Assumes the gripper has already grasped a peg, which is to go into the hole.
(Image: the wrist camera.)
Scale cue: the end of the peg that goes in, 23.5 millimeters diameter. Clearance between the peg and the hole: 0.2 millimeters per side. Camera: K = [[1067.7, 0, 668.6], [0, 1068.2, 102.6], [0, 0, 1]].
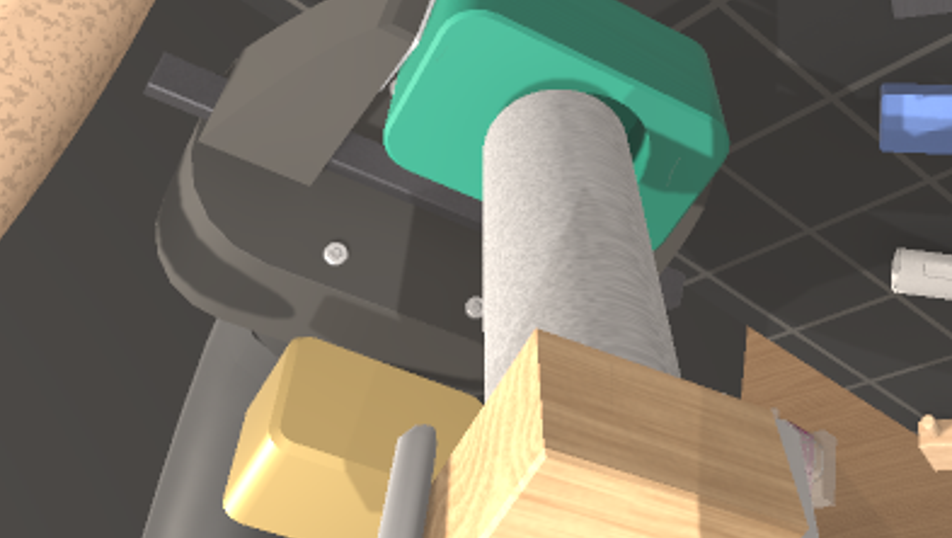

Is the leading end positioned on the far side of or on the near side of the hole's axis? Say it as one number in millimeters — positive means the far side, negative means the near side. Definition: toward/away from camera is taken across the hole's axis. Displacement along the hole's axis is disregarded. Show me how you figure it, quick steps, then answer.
Leading end at (556, 152), hole at (581, 152)
Gap along the axis ≈ 6.5 mm
Pushed straight in, it lands at (556, 131)
Its miss has a component of 22.4 px to the near side
Scale that way ≈ 4.94 px/mm
Offset = 22.4 / 4.94 = 4.5 mm
Final answer: -4.5

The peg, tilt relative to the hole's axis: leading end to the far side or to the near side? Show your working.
Leading end at (556, 152)
50 mm back along its center line: (580, 366)
If it were straight, that would be at (558, 376)
The difference has a component of 7.9 px to the near side
At about 5.9 px/mm, that's 7.9 / 5.9 = 1.3 mm
Its tail end leans asin(1.3 / 50) = 1° that way, so its leading end points to the far side
Final answer: far side

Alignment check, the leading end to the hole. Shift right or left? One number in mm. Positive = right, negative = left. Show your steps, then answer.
Leading end at (556, 152), hole at (581, 152)
Gap along the axis ≈ 6.5 mm
Pushed straight in, it lands at (556, 131)
Its miss has a component of 24.4 px left
Scale that way ≈ 5.91 px/mm
Offset = 24.4 / 5.91 = 4.1 mm
Final answer: 4.1
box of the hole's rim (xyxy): [511, 92, 650, 208]
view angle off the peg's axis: 32 degrees
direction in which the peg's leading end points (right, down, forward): [-0.15, -0.49, 0.86]
